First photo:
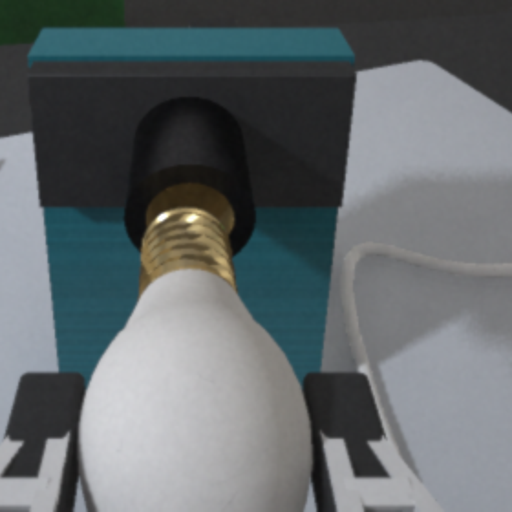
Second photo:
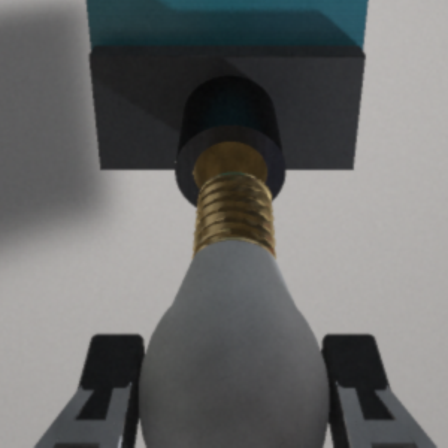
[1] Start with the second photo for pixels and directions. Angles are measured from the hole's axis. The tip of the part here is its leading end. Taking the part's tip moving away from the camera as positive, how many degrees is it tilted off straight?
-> -7.7°
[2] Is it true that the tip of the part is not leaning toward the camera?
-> No
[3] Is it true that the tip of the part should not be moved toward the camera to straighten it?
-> Yes
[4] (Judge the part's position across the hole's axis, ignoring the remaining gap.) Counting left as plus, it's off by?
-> -1 mm
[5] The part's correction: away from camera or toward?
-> Toward the camera.
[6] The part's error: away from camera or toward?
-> Away from the camera.
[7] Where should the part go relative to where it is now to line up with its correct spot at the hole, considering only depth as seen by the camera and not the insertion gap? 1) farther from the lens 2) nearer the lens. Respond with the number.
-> 2
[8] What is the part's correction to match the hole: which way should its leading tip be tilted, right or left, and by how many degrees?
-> Left, 1.7 degrees
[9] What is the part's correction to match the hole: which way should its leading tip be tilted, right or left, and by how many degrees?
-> Left, 1.7 degrees
